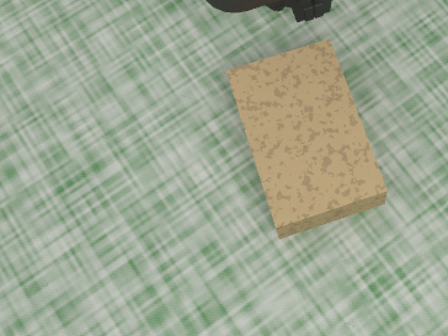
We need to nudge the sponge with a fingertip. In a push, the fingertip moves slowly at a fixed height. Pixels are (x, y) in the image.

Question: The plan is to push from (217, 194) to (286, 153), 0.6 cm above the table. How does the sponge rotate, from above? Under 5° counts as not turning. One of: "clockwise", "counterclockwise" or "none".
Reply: none
